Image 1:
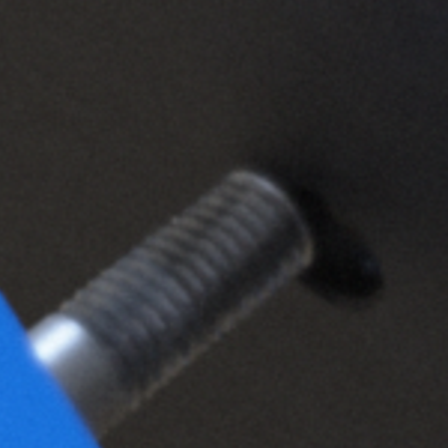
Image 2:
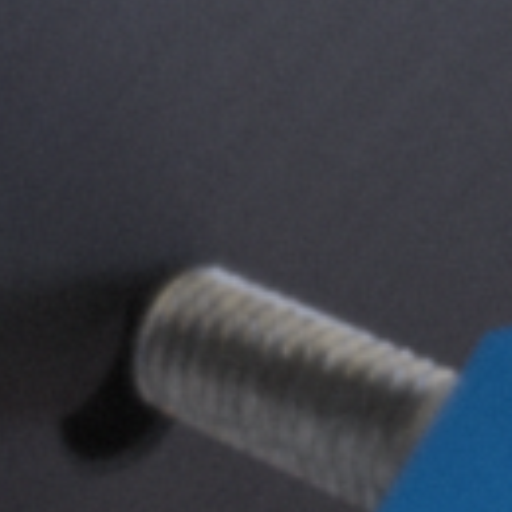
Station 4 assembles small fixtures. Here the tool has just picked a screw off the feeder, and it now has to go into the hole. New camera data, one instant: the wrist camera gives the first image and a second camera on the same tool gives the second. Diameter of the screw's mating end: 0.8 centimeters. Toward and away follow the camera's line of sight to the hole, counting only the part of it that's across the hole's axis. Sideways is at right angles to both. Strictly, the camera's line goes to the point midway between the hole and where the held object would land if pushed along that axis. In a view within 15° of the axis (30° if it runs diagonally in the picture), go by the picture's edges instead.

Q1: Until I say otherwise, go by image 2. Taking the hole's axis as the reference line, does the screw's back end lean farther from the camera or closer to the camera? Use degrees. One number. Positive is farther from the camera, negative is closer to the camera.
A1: 0
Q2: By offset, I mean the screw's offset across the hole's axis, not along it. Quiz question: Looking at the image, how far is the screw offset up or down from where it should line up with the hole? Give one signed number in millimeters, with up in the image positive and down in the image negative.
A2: +3.6 mm
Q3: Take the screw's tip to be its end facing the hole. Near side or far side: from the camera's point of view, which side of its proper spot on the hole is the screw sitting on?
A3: Far side
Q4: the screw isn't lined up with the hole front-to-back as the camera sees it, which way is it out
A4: back, away from the camera
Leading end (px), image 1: (271, 217)
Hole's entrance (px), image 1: (320, 248)
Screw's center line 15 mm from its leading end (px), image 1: (113, 344)
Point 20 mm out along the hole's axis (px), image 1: (118, 434)
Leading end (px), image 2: (181, 335)
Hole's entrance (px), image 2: (130, 386)
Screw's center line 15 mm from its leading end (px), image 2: (399, 435)
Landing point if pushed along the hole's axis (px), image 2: (177, 332)
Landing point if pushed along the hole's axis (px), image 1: (274, 214)
